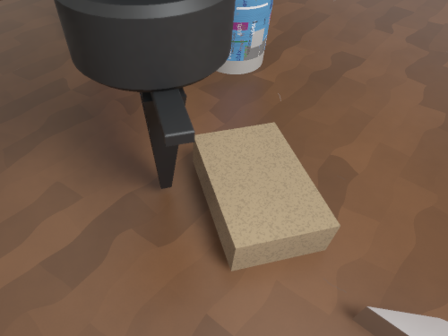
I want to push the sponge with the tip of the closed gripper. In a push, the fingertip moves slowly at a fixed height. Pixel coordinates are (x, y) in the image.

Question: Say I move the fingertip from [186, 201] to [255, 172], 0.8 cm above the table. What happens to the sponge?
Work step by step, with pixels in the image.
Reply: In the image, it goes mostly right.
The center of mass is at [255, 188]. Projected to the push's height, it's at [253, 194].
The push's line passes above the center of mass.
Pushing right, above the center of mass, turns it clockwise.
Answer: It slides, and turns clockwise by about 25° (seen from above).
